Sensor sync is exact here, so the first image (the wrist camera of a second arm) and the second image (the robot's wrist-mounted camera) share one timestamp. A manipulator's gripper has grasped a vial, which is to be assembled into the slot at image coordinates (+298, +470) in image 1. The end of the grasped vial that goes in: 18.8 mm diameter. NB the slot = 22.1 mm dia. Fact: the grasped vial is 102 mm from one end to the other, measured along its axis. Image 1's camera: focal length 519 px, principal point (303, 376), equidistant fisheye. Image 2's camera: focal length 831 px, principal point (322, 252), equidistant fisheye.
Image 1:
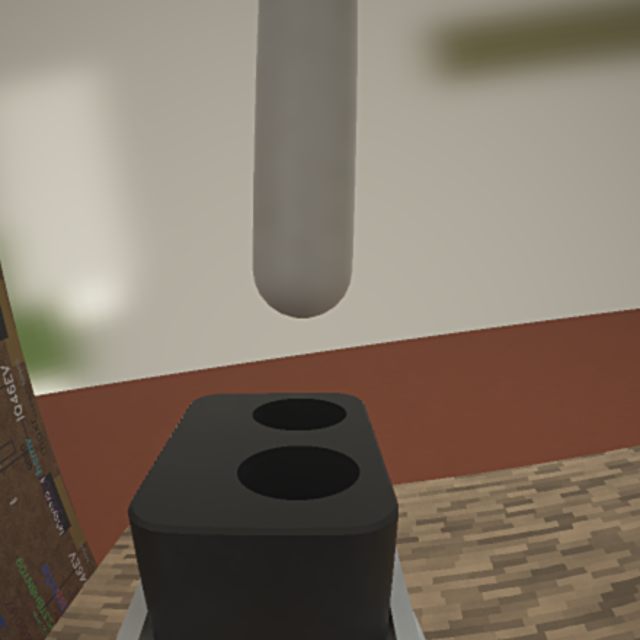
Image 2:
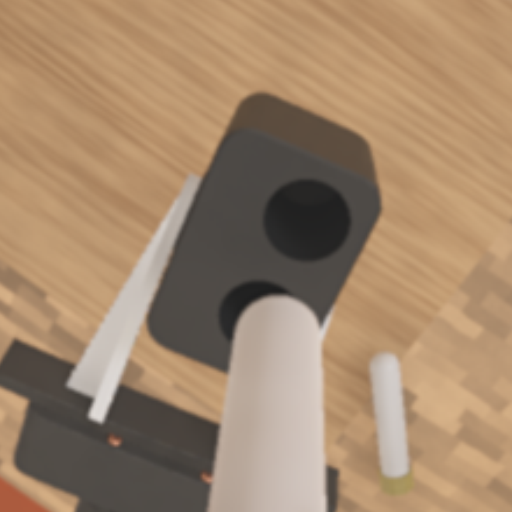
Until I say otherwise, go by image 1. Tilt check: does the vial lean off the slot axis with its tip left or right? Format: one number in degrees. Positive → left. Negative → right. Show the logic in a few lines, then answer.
Tip at (301, 316)
50 mm back along its center line: (307, 57)
If it were straight, that would be at (299, 59)
The difference has a component of 7.6 px right
At about 5.36 px/mm, that's 7.6 / 5.36 = 1.4 mm
Its tail end leans asin(1.4 / 50) = 2° that way, so its tip points left
So: 2

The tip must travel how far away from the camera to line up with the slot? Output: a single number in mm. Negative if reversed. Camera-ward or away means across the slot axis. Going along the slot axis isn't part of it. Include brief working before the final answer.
Image 1: tip at (301, 316), slot at (298, 470)
Image 2: tip at (279, 318), slot at (259, 318)
Let g be the gap along the axis, d the offset away from image 1's camera, and s the offset to the right in image 1
s ≈ 0.9 mm
In image 1 it looks 28.9 mm out along the axis: 0.9 g + 0.44 d = 28.9
In image 2 it looks -0.6 mm out along the axis: 0.45 g - 0.86 d + 0.23 s = -0.6
Solving: g = 25.2 mm, d = 14.1 mm
So: -14.1

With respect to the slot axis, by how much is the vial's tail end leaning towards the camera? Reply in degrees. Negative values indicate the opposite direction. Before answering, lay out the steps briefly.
Tip at (301, 316)
50 mm back along its center line: (307, 57)
If it were straight, that would be at (299, 59)
The difference has a component of 1.9 px towards the camera
At about 1.65 px/mm, that's 1.9 / 1.65 = 1.2 mm
Its tail end leans asin(1.2 / 50) = 1° that way, so its tip points away from the camera
So: 1
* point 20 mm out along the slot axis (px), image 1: (297, 362)
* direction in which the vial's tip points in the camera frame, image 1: [-0.02, 0.95, 0.30]
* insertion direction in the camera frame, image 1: [0.01, 0.96, 0.27]
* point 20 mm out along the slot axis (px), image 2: (254, 355)
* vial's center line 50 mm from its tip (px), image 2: (270, 451)
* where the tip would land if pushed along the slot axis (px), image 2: (284, 275)
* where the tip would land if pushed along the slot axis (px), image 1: (302, 439)

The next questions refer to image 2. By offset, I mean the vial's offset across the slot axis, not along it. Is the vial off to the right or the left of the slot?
It's off to the right.

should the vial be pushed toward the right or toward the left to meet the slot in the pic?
toward the left

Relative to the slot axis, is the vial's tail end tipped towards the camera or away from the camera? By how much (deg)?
away, 2°

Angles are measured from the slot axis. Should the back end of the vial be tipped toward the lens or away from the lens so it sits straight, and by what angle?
Toward the lens, 2°
